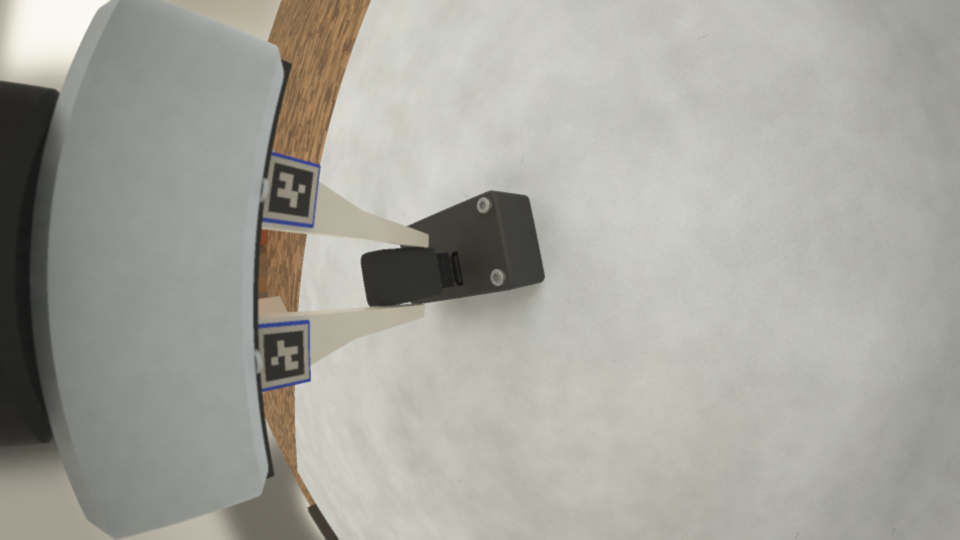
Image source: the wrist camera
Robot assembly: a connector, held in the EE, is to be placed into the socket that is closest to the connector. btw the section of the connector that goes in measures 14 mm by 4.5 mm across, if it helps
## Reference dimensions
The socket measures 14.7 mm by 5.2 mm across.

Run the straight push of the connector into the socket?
Yes. It's lined up and straight, so guide it straight in.
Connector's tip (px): (448, 269)
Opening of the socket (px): (456, 268)
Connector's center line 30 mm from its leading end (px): (387, 277)
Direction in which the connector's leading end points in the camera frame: [0.66, -0.09, 0.75]
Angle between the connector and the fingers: 14 degrees
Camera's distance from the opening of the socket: 14.6 cm
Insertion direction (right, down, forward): [0.66, -0.09, 0.75]
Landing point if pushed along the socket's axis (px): (456, 269)
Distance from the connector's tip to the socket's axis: 0.1 mm
